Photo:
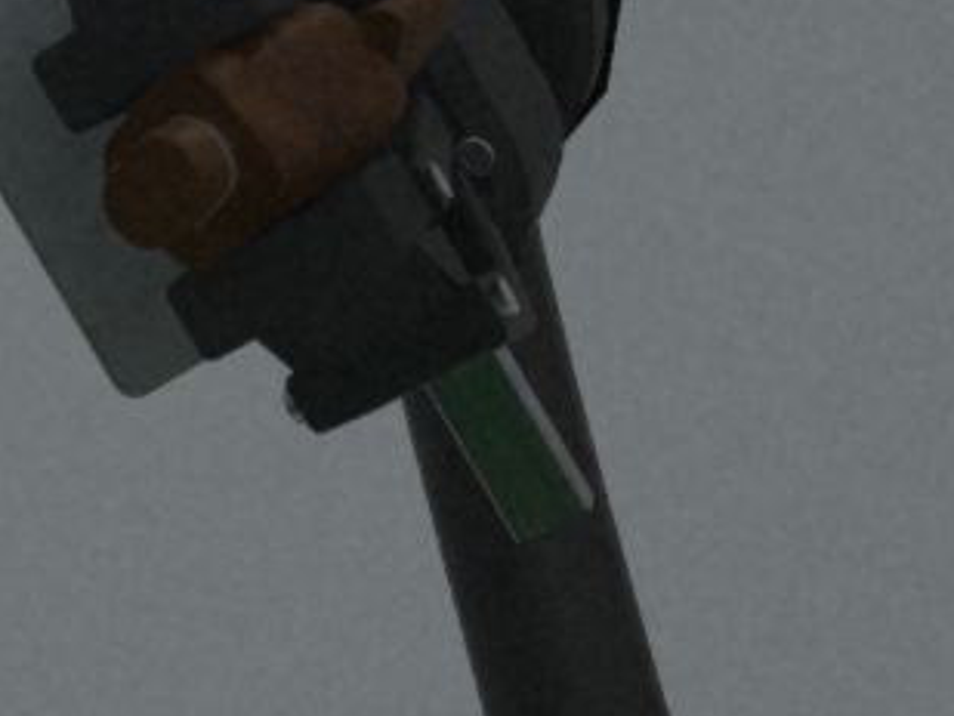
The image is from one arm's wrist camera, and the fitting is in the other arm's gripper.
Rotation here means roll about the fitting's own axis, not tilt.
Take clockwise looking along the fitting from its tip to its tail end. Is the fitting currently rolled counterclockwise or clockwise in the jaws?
counterclockwise
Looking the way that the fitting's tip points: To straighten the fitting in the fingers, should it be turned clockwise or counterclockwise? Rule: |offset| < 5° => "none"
counterclockwise
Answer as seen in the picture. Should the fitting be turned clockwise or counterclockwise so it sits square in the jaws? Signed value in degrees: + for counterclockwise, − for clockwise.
-13.4
